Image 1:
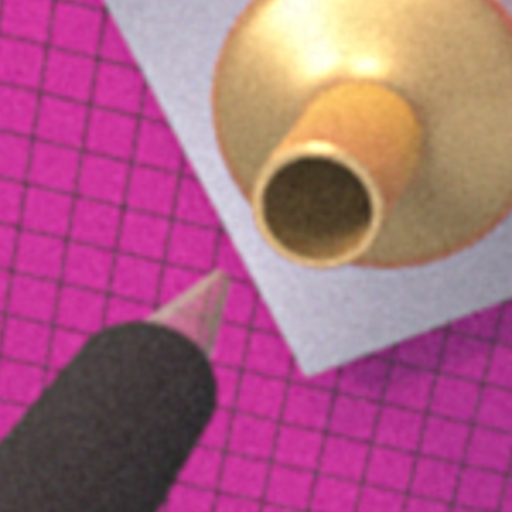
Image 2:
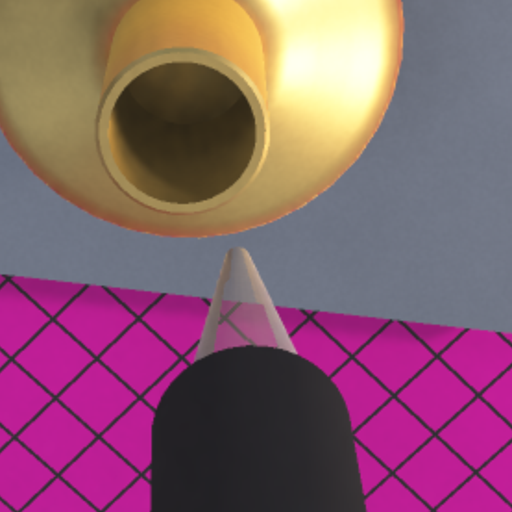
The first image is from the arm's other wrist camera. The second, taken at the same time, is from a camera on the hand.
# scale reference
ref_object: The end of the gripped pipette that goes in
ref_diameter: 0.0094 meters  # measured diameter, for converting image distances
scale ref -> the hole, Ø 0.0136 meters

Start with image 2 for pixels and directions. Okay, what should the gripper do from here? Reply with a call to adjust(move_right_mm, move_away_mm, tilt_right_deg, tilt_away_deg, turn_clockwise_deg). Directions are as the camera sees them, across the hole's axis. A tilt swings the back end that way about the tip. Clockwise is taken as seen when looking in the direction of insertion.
adjust(-4.7, -0.2, -1, -4, 0)
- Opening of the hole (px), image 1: (317, 208)
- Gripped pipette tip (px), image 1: (220, 279)
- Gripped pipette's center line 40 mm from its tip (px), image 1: (93, 459)
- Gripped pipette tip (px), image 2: (237, 258)
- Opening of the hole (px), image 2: (182, 133)
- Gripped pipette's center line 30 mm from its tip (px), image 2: (253, 460)
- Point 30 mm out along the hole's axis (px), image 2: (175, 246)
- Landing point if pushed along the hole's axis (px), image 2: (233, 136)
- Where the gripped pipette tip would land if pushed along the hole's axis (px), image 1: (297, 175)
